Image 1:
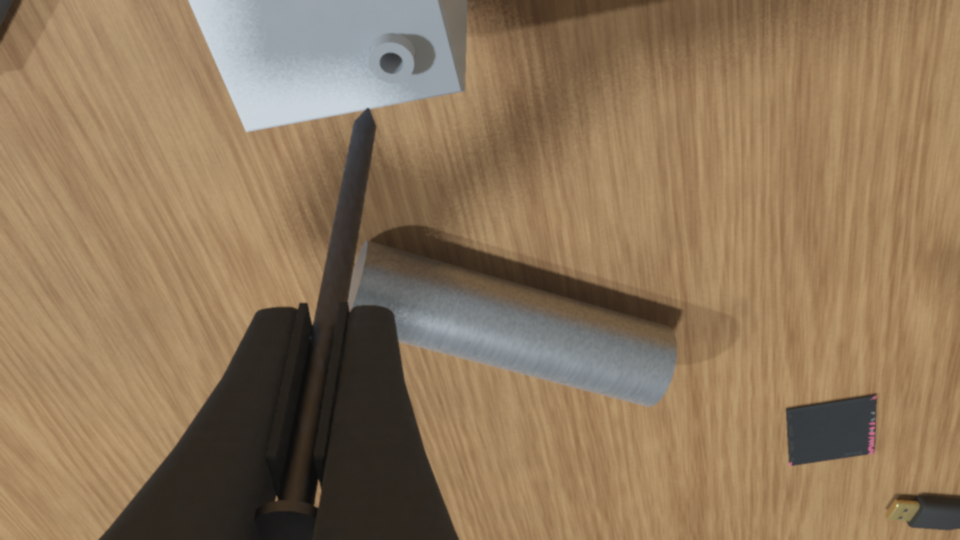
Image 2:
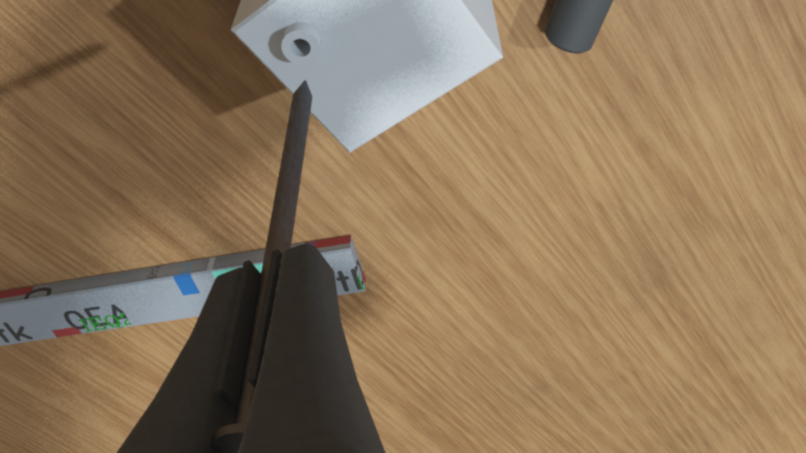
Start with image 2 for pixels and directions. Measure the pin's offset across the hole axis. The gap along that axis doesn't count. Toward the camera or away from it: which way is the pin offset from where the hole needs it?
Toward

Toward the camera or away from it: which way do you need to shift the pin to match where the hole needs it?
Away

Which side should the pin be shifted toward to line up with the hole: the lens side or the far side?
the far side

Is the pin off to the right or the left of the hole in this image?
The right
